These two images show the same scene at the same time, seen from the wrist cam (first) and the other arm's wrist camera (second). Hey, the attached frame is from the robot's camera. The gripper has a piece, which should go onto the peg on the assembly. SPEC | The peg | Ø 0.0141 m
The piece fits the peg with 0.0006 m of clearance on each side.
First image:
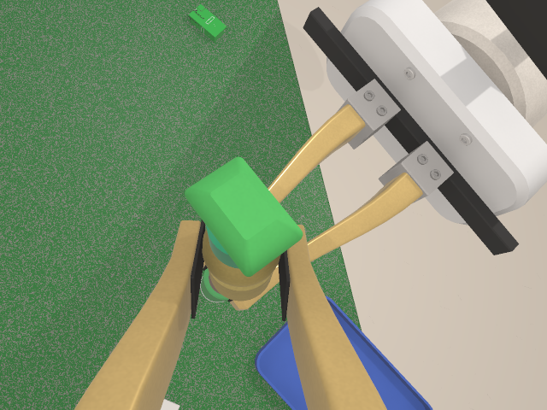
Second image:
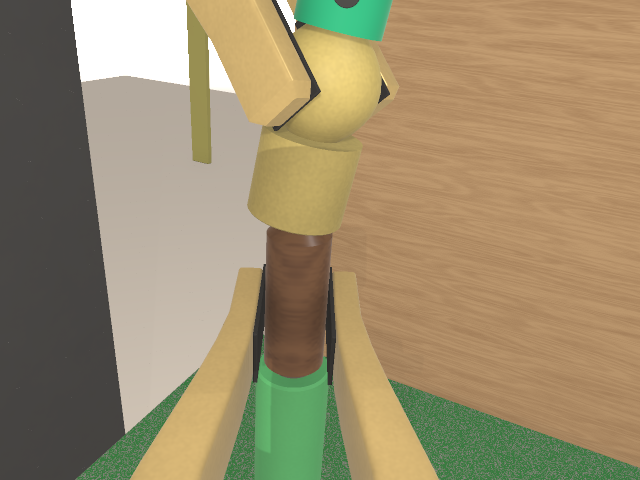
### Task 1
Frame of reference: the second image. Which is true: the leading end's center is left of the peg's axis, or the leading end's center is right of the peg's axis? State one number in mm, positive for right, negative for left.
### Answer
-1.3
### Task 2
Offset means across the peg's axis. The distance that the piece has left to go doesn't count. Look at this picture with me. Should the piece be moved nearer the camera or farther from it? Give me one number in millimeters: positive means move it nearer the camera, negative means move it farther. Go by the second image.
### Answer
-1.3 mm
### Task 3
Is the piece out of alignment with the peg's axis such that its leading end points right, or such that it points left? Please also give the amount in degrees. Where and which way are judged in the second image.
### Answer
9.9° left
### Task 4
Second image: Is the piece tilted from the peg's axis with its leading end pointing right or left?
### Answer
left
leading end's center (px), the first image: x=241, y=269
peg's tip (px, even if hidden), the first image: x=234, y=269
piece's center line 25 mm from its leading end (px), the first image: x=241, y=248
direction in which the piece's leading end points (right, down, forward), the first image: [-0.08, 0.36, 0.93]
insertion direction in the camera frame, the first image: [-0.17, 0.22, 0.96]
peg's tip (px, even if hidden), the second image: x=300, y=224
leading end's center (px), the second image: x=294, y=214
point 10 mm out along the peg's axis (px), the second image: x=302, y=178
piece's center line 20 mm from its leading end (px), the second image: x=316, y=119
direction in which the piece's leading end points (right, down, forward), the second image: [-0.23, 0.88, 0.41]
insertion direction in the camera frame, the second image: [-0.06, 0.91, 0.41]
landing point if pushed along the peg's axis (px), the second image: x=293, y=226
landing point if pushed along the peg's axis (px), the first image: x=240, y=270
